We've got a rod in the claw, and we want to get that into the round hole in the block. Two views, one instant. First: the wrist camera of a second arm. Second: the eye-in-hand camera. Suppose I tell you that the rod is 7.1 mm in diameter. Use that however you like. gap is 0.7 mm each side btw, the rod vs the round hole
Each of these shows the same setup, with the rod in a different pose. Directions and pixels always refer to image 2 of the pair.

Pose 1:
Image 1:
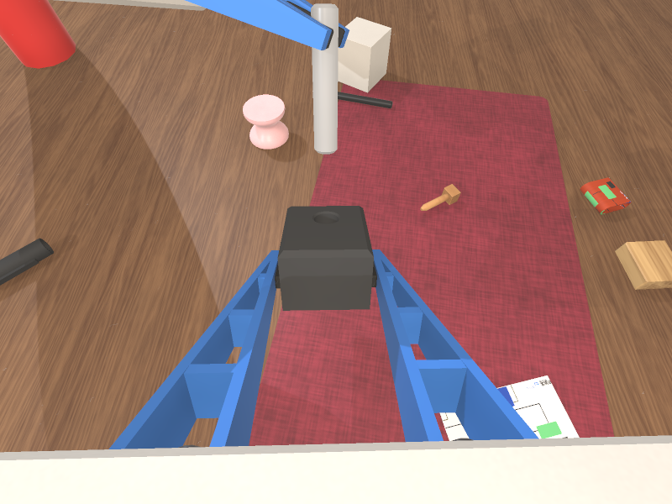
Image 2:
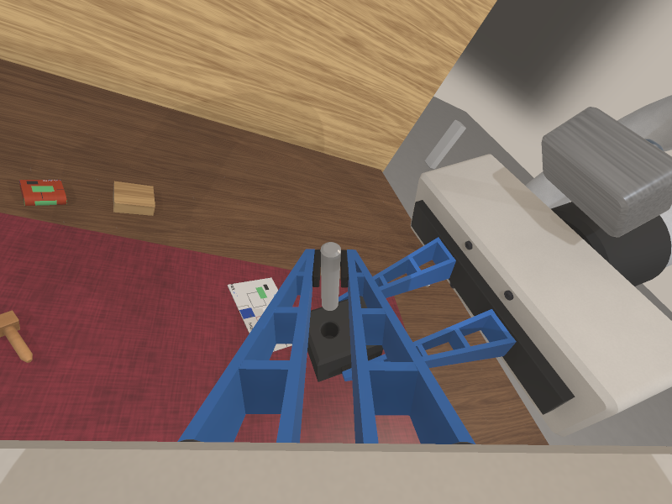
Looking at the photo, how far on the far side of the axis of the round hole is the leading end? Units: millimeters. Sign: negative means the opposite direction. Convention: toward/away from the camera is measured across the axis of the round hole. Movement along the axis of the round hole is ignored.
0.0
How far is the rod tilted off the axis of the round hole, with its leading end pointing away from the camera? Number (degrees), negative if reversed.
0
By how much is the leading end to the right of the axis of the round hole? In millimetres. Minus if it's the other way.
0.0
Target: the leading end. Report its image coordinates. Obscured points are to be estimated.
(329, 304)
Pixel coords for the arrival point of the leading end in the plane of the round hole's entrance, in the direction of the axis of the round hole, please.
(329, 329)
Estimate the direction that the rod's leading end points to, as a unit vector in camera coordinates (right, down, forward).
[-0.02, 0.64, 0.77]
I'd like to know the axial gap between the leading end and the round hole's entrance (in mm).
22.9 mm

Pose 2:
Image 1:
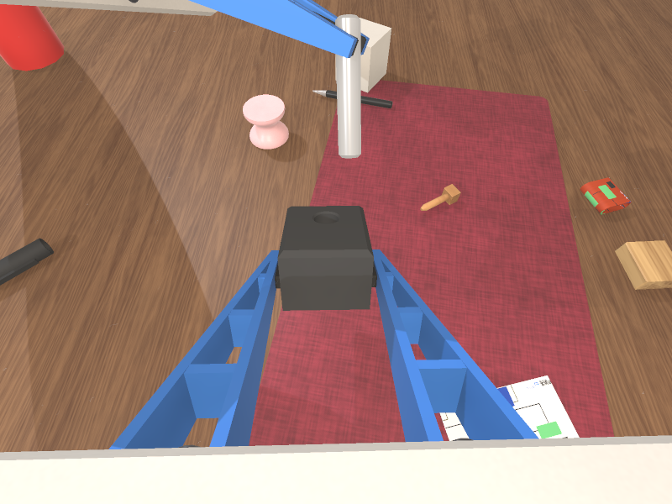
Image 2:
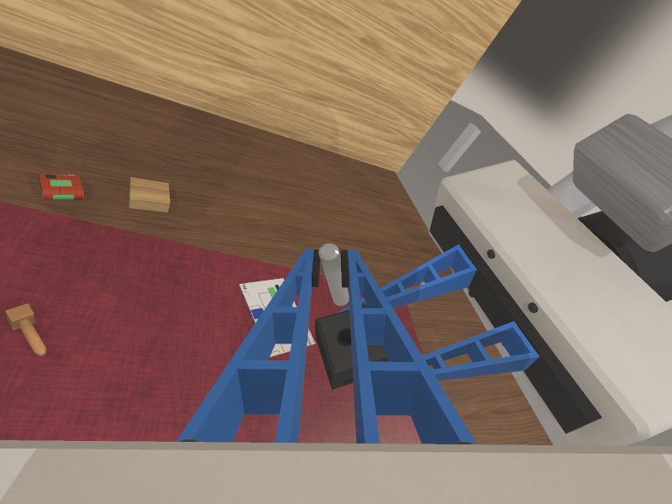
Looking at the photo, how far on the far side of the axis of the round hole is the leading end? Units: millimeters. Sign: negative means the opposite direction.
6.9
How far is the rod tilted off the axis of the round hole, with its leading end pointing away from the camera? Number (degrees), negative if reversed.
6
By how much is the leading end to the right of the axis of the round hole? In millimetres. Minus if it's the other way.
-3.2
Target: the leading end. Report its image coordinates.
(341, 299)
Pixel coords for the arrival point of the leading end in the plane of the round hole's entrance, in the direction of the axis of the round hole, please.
(339, 322)
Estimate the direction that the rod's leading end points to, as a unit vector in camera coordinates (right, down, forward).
[0.13, 0.56, 0.82]
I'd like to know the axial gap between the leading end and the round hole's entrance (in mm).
21.1 mm
